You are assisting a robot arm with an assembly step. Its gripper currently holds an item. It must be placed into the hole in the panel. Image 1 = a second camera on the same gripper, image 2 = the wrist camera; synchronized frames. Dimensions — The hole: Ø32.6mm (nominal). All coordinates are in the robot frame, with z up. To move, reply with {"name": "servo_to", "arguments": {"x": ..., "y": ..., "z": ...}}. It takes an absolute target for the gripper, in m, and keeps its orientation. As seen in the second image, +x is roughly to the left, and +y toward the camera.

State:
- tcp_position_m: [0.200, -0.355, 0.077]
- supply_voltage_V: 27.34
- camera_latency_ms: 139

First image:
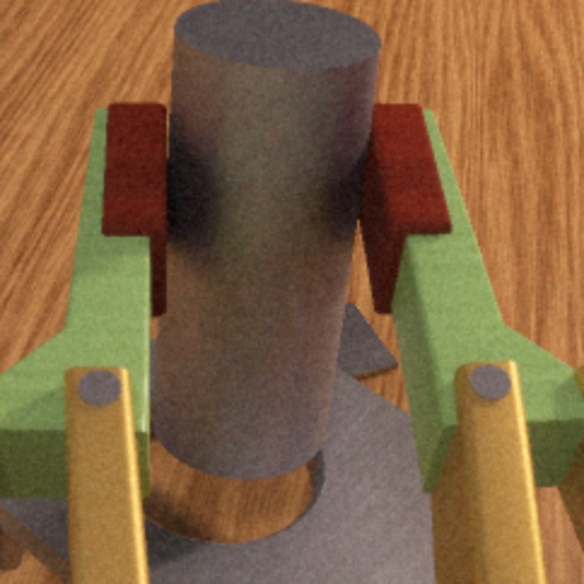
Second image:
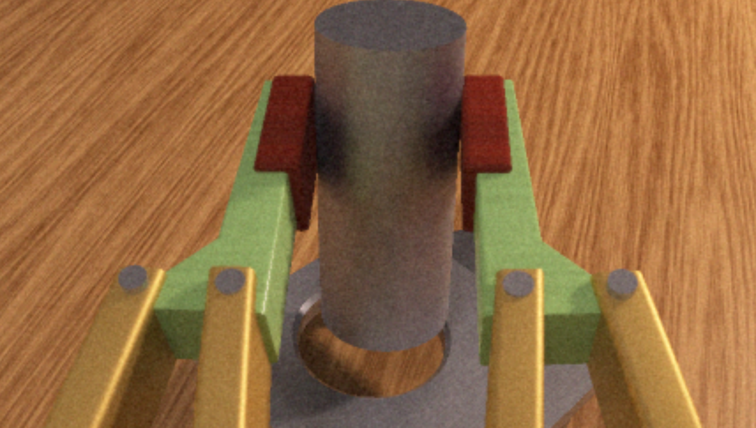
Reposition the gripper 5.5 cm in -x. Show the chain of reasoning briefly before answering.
Now at [0.200, -0.355, 0.077]
Move by [-0.055, 0.000, 0.000]
x: 0.200 - 0.055 = 0.145
y: -0.355 + 0.000 = -0.355
z: 0.077 + 0.000 = 0.077
=> {"name": "servo_to", "arguments": {"x": 0.145, "y": -0.355, "z": 0.077}}
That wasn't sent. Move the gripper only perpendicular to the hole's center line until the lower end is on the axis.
{"name": "servo_to", "arguments": {"x": 0.202, "y": -0.355, "z": 0.077}}
